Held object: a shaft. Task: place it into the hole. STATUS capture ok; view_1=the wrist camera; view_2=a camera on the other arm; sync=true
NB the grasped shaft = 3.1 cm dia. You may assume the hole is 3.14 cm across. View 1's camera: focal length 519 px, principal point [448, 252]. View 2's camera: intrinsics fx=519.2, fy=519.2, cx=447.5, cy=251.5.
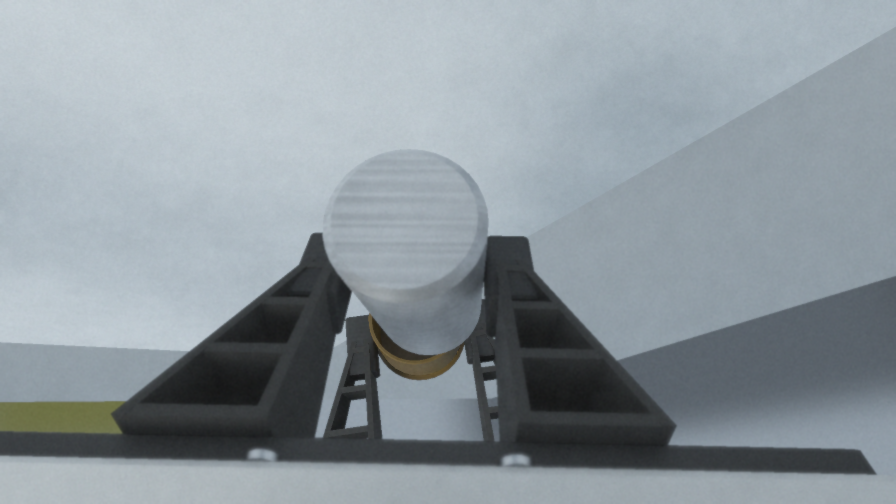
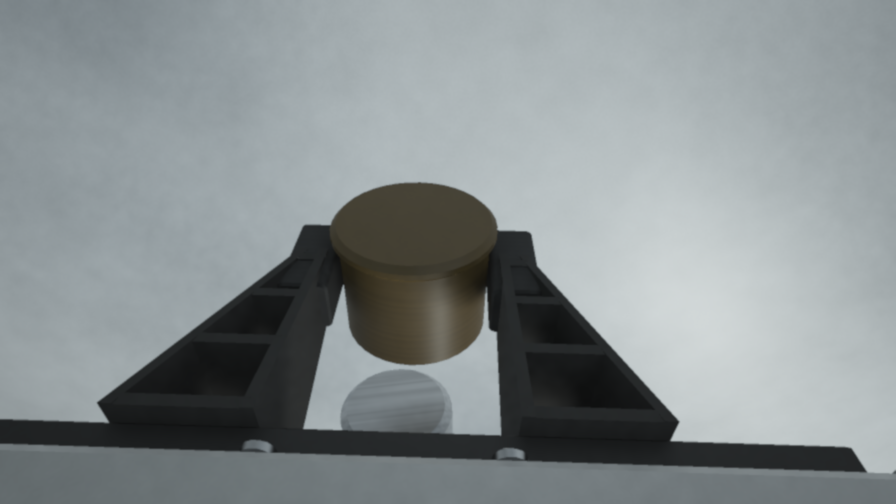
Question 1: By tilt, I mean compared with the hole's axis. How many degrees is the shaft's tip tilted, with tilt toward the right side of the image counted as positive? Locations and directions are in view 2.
-2°
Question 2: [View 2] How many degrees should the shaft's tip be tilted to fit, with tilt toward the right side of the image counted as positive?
2°
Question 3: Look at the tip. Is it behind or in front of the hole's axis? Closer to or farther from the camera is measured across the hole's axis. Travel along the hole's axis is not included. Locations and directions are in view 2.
In front
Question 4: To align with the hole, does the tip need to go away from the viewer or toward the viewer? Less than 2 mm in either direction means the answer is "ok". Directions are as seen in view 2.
Away
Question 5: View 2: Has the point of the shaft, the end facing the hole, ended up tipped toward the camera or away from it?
Away from it
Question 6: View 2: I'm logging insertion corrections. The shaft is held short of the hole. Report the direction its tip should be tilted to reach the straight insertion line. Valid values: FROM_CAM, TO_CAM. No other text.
TO_CAM
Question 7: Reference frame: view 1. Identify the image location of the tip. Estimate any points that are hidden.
[429, 304]
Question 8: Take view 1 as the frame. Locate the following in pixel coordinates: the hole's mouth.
[415, 316]
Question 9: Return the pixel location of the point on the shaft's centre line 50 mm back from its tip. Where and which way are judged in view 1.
[413, 248]
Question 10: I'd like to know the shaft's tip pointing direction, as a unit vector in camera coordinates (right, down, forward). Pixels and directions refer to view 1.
[0.04, 0.33, 0.94]
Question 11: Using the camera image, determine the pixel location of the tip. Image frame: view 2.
[396, 405]
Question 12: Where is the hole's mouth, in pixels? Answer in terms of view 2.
[416, 315]
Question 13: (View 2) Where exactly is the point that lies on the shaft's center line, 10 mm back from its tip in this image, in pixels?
[398, 428]
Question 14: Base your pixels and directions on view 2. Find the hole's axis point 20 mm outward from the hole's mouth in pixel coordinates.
[417, 369]
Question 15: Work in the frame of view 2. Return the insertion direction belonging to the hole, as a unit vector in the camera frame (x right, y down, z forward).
[0.02, -0.81, -0.58]
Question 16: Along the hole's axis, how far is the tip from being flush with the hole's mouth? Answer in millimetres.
29.0 mm
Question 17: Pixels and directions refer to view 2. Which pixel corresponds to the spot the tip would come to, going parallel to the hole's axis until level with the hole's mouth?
[391, 328]
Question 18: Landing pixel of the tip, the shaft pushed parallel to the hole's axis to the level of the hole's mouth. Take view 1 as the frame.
[433, 327]
